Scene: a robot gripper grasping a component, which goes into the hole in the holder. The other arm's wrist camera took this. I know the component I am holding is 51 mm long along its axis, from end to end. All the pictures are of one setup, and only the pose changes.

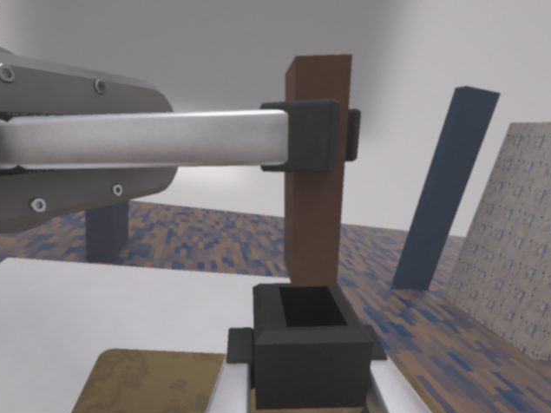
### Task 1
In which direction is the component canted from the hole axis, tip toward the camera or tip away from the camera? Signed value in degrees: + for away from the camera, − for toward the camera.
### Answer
0
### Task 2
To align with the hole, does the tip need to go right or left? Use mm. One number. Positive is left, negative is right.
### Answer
-0.9

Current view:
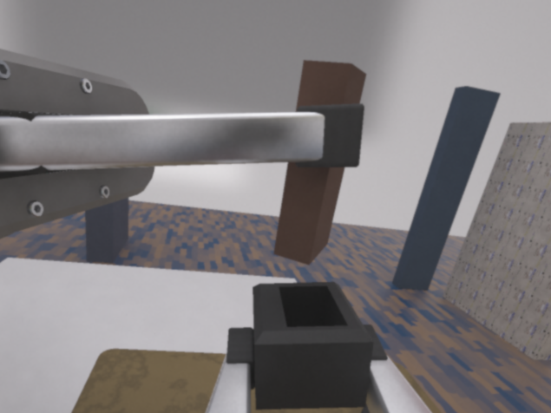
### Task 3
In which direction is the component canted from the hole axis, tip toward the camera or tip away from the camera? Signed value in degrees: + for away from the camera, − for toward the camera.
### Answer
4
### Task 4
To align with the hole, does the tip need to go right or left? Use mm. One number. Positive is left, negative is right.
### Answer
-2.9

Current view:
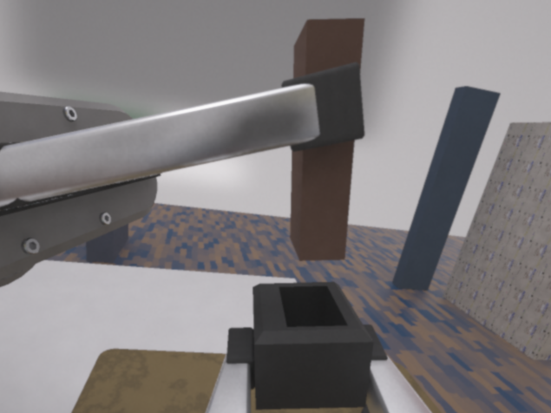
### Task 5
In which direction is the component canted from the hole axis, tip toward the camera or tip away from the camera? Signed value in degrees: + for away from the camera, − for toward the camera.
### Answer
0
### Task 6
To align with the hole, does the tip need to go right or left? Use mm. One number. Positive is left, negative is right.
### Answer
0.8

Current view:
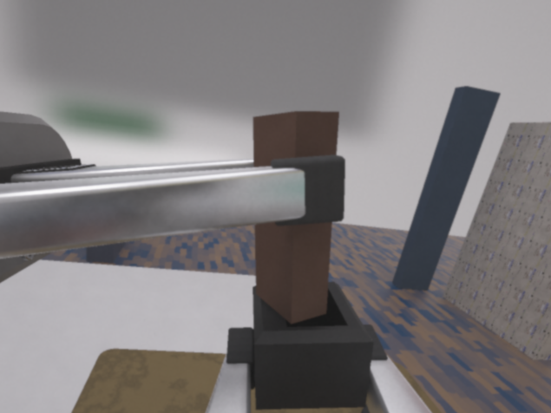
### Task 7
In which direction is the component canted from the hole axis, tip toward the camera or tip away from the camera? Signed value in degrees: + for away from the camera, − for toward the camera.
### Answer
0
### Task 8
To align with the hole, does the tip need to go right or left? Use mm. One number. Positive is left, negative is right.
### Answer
-6.1
